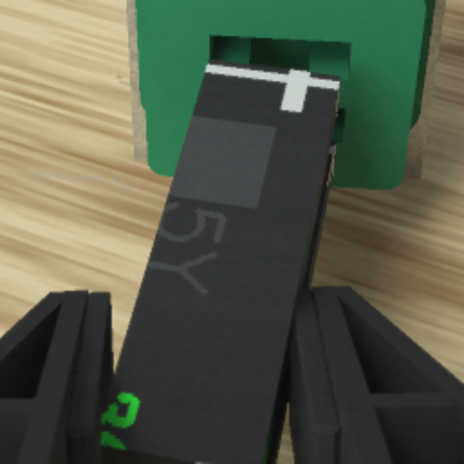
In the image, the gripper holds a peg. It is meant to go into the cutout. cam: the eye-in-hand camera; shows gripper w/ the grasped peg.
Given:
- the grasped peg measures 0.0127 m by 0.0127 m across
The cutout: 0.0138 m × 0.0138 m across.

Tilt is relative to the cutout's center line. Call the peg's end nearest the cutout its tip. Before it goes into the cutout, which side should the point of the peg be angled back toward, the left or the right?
It should be angled back toward the left.
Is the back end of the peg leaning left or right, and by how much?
Left, 7°
